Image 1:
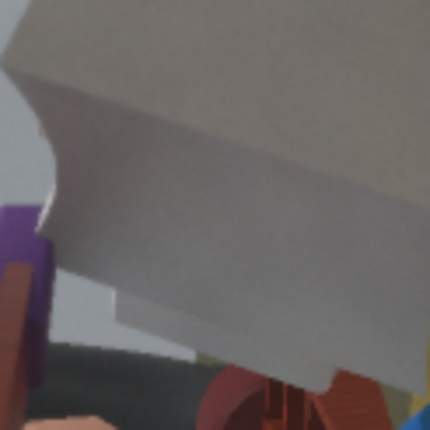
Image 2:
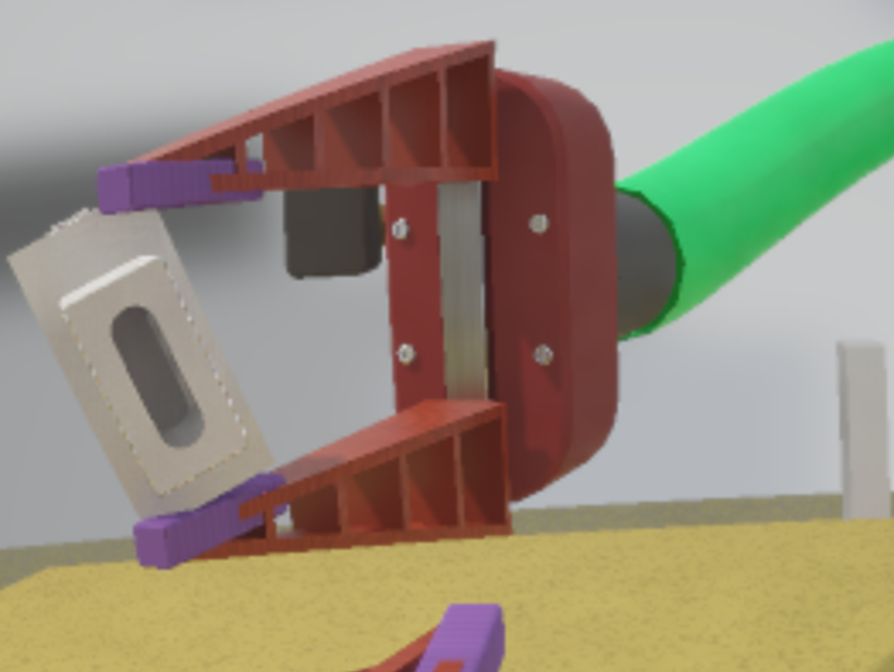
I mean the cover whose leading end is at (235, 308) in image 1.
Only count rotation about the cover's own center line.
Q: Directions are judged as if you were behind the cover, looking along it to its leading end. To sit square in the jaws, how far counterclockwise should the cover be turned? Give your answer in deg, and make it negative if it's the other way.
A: 20.3
